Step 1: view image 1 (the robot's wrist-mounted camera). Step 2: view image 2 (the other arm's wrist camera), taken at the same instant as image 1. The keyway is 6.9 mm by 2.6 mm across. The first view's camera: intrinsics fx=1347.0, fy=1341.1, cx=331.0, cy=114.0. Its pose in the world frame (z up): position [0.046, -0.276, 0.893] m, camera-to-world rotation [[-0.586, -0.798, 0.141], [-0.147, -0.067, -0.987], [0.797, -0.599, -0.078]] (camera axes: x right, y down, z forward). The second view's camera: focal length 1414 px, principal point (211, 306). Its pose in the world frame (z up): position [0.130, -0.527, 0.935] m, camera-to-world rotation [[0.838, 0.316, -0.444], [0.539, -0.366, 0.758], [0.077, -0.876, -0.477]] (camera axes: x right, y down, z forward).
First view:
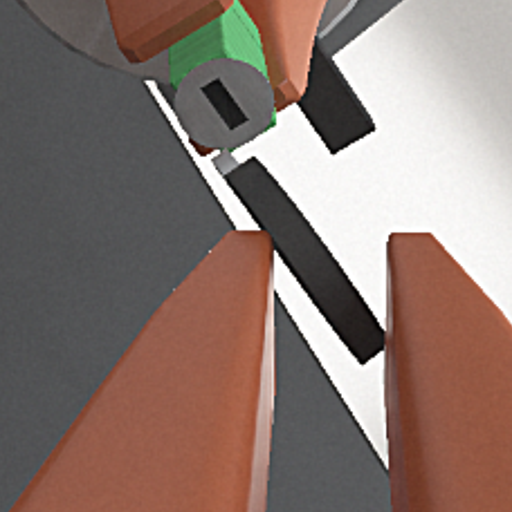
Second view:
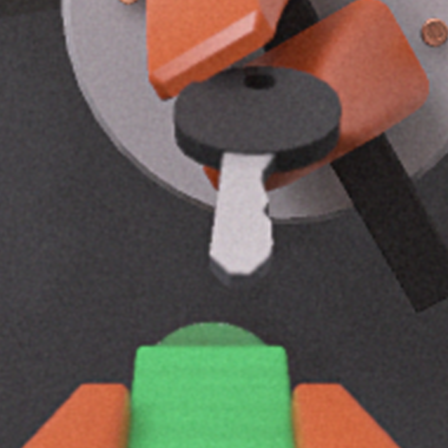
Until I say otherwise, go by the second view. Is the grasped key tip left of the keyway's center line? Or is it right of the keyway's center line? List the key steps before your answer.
Tip at (239, 280), keyway at (211, 388)
Gap along the axis ≈ 22.3 mm
Pushed straight in, it lands at (244, 382)
Its miss has a component of 33.0 px right
Scale that way ≈ 11.69 px/mm
Offset = 33.0 / 11.69 = 2.8 mm
=> Right
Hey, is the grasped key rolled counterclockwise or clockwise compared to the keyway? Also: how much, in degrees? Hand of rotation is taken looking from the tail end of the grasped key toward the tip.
1 degree clockwise
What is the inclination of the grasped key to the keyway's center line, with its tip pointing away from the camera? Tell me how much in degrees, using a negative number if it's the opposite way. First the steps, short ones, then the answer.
Tip at (239, 280)
30 mm back along its center line: (256, 125)
If it were straight, that would be at (234, 183)
The difference has a component of 59.9 px closer to the camera
At about 8.12 px/mm, that's 59.9 / 8.12 = 7.4 mm
Its tail end leans asin(7.4 / 30) = 14° that way, so its tip points farther from the camera
=> 14
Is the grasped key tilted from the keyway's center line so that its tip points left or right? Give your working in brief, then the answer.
Tip at (239, 280)
30 mm back along its center line: (256, 125)
If it were straight, that would be at (234, 183)
The difference has a component of 22.4 px right
At about 8.48 px/mm, that's 22.4 / 8.48 = 2.6 mm
Its tail end leans asin(2.6 / 30) = 5° that way, so its tip points left
=> Left
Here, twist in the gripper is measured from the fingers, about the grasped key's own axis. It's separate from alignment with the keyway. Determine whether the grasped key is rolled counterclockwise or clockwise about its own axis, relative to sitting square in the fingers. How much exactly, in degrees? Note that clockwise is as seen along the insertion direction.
33 degrees counterclockwise
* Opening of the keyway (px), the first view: (224, 104)
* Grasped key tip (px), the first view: (226, 167)
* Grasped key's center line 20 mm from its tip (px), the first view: (272, 220)
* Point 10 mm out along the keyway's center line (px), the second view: (211, 338)
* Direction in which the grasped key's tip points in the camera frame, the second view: [-0.08, 0.62, -0.78]
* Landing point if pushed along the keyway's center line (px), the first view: (216, 84)
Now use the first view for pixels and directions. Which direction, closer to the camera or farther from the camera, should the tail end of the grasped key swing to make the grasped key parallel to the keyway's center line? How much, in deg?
11 degrees farther
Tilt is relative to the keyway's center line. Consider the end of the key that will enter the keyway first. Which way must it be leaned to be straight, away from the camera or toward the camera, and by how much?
Toward the camera, 11°
